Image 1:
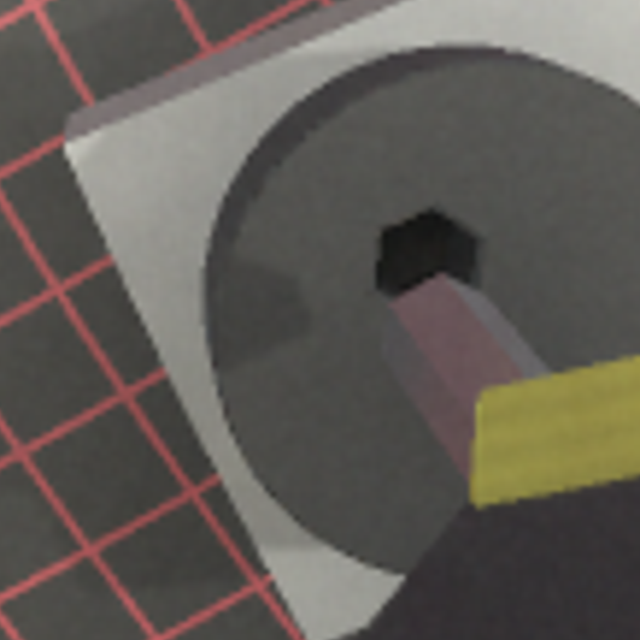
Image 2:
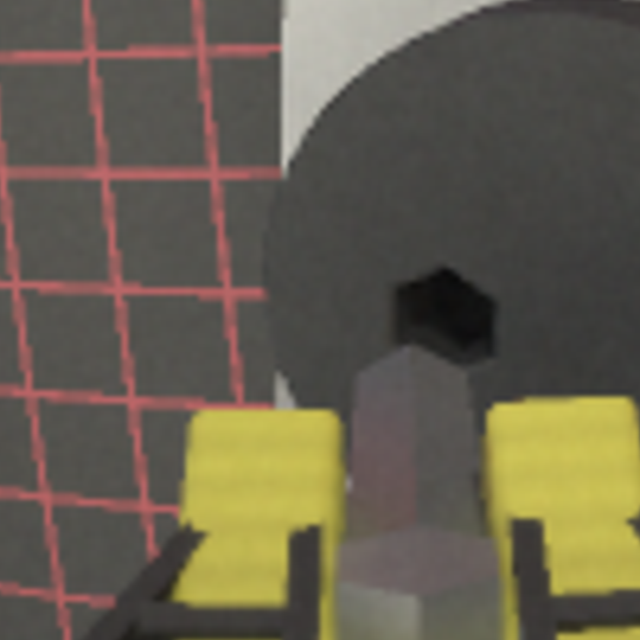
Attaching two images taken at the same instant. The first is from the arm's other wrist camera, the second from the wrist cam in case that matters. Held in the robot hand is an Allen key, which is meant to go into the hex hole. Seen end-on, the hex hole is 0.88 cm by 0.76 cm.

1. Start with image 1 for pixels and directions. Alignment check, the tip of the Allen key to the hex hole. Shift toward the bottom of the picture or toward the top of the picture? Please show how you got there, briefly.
Tip at (431, 322), hex hole at (427, 265)
Gap along the axis ≈ 9.6 mm
Pushed straight in, it lands at (405, 287)
Its miss has a component of 21.4 px toward the bottom of the picture
Scale that way ≈ 12.62 px/mm
Offset = 21.4 / 12.62 = 1.7 mm
So: Up
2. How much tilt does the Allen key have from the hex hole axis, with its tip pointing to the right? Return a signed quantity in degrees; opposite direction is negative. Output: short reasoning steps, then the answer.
Tip at (431, 322)
10 mm back along its center line: (488, 398)
If it were straight, that would be at (463, 363)
The difference has a component of 26.5 px to the right
At about 15.16 px/mm, that's 26.5 / 15.16 = 1.7 mm
Its back end leans asin(1.7 / 10) = 10° that way, so its tip points to the left
So: -10
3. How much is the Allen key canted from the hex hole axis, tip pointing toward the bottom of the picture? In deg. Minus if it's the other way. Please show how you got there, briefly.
Tip at (431, 322)
10 mm back along its center line: (488, 398)
If it were straight, that would be at (463, 363)
The difference has a component of 38.5 px toward the bottom of the picture
At about 14.51 px/mm, that's 38.5 / 14.51 = 2.7 mm
Its back end leans asin(2.7 / 10) = 16° that way, so its tip points toward the top of the picture
So: -16
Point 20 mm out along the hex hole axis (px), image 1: (491, 338)
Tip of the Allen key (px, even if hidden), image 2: (412, 399)
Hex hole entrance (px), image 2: (441, 325)
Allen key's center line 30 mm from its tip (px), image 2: (417, 576)
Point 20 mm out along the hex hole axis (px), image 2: (348, 420)
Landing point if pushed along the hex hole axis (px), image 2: (452, 355)
